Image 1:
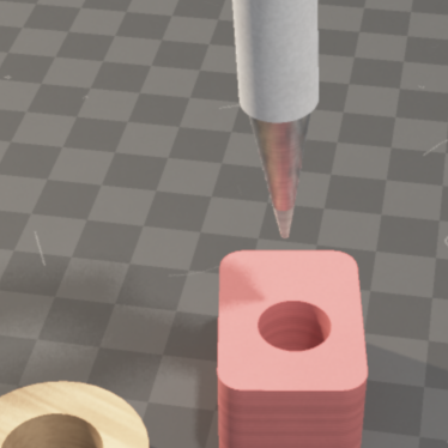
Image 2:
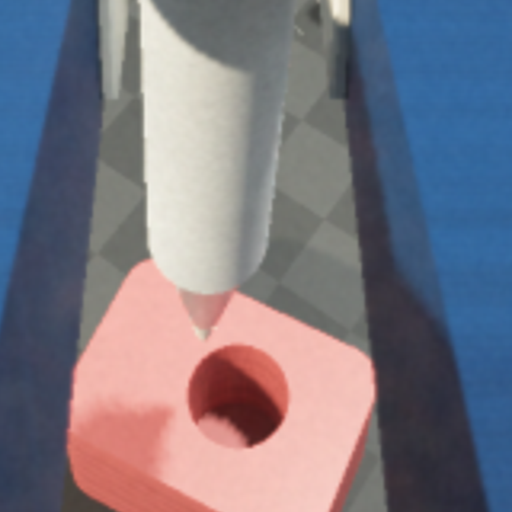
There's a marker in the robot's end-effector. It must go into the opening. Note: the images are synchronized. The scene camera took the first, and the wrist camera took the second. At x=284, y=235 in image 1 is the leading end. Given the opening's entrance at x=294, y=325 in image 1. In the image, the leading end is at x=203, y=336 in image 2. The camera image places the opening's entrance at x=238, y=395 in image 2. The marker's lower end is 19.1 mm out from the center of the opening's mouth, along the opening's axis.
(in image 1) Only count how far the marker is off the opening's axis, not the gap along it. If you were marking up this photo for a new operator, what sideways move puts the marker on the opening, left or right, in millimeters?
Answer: Right, 2.3 mm
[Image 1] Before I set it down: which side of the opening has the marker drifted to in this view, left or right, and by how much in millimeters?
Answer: Left, 2.3 millimeters
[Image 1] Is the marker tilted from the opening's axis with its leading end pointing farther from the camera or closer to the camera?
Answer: Farther
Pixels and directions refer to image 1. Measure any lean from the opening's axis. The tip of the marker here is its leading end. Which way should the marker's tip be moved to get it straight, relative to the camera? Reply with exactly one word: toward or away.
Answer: toward
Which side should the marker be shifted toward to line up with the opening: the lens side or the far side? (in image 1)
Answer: the lens side
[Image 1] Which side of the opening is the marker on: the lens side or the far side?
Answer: the far side
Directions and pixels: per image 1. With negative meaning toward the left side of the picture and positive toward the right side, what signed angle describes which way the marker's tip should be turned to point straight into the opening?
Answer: -3°
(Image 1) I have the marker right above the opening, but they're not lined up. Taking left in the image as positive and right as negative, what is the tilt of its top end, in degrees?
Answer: 3°
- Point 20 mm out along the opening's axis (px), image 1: x=297, y=246
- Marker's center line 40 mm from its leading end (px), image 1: x=277, y=56
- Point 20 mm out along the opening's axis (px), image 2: x=240, y=332
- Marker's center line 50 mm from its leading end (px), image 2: x=211, y=158
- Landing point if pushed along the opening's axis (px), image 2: x=204, y=395
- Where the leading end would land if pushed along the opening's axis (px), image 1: x=282, y=310
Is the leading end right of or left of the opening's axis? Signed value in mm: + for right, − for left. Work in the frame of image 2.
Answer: -4.7
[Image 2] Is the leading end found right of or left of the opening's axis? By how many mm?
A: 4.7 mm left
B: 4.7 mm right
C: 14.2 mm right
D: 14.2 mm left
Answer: A
